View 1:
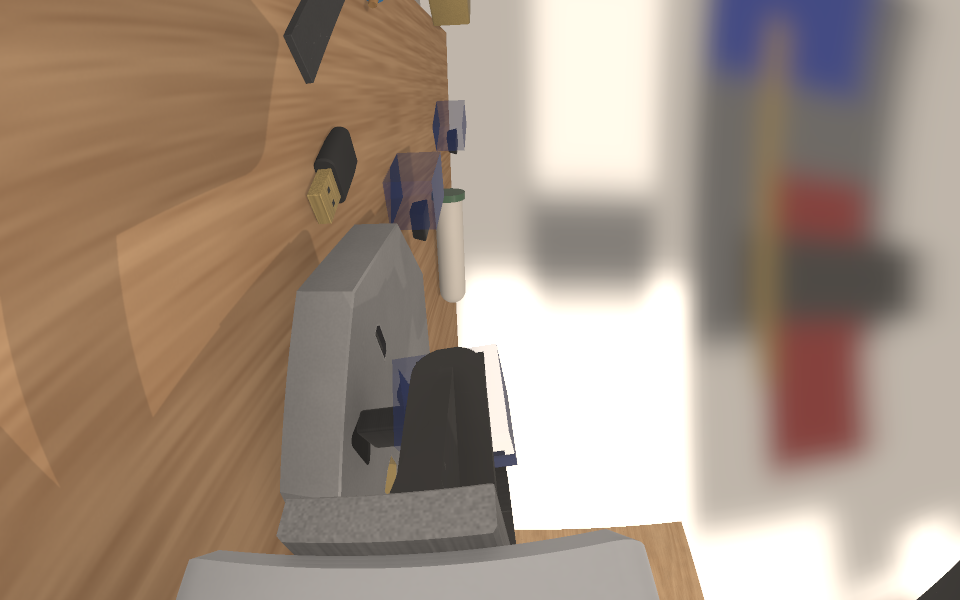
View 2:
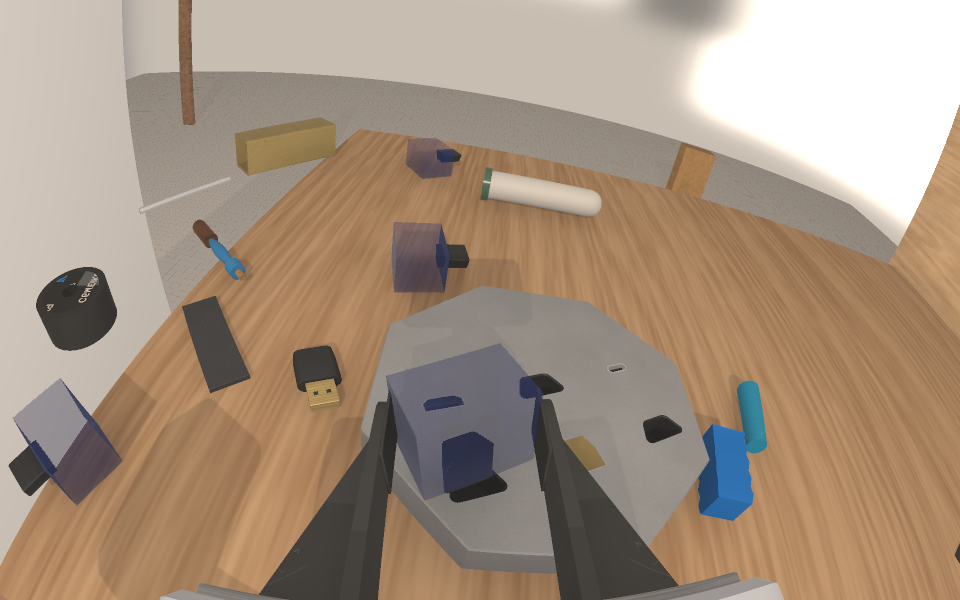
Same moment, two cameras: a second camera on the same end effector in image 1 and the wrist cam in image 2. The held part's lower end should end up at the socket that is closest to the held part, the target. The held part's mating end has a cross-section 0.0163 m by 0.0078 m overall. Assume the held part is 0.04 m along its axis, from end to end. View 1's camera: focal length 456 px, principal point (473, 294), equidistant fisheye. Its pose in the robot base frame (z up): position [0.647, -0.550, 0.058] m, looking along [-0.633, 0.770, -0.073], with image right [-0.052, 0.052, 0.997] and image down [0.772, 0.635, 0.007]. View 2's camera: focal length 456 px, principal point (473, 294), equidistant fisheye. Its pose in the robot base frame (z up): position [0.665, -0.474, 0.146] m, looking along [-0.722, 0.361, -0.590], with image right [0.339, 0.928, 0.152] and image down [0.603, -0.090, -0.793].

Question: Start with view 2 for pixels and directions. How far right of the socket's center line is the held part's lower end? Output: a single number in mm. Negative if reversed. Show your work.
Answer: Leading end at (464, 477), socket at (475, 482)
Gap along the axis ≈ 1.7 mm
Pushed straight in, it lands at (463, 479)
Its miss has a component of 12.7 px left
Scale that way ≈ 3.13 px/mm
Offset = 12.7 / 3.13 = 4.1 mm
Answer: -4.1
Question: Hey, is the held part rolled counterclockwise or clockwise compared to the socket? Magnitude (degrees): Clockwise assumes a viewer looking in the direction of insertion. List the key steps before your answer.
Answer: Across its leading end, its midline runs from (442, 485) to (485, 469)
Matched to the socket, that would run from (441, 483) to (486, 470)
So it's rolled about 5° counterclockwise
Answer: 5° counterclockwise
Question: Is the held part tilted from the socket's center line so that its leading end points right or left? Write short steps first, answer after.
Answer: Leading end at (464, 477)
30 mm back along its center line: (463, 412)
If it were straight, that would be at (479, 421)
The difference has a component of 18.2 px left
At about 3.71 px/mm, that's 18.2 / 3.71 = 4.9 mm
Its rear end leans asin(4.9 / 30) = 9° that way, so its leading end points right
Answer: right
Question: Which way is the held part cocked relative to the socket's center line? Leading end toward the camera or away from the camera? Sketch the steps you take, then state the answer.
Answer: Leading end at (464, 477)
30 mm back along its center line: (463, 412)
If it were straight, that would be at (479, 421)
The difference has a component of 4.8 px away from the camera
At about 2.87 px/mm, that's 4.8 / 2.87 = 1.7 mm
Its rear end leans asin(1.7 / 30) = 3° that way, so its leading end points toward the camera
Answer: toward
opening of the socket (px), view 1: (363, 439)
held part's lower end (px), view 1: (366, 428)
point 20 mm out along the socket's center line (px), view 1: (431, 443)
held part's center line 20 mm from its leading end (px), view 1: (435, 420)
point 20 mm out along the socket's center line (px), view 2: (486, 449)
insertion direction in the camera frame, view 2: [-0.15, 0.79, 0.59]
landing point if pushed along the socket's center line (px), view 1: (361, 427)
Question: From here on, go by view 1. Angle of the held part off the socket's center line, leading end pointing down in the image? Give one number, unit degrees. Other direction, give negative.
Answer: 10
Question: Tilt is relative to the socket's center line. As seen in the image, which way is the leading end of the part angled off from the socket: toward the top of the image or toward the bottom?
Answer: bottom
